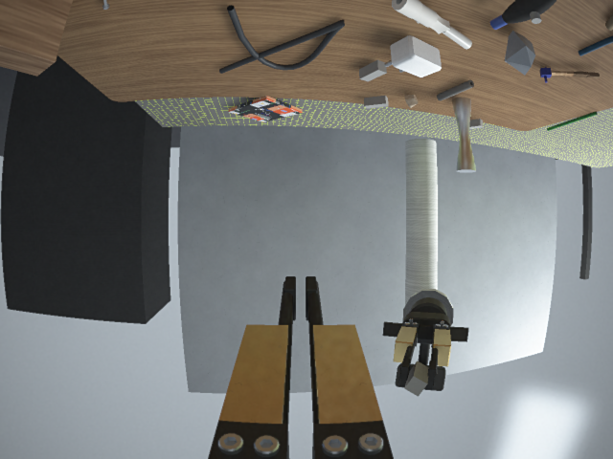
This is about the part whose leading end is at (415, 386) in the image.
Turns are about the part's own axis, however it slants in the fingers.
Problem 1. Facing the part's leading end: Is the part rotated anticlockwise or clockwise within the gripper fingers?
clockwise
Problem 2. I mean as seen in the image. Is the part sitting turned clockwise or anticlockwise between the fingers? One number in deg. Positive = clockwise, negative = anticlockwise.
26
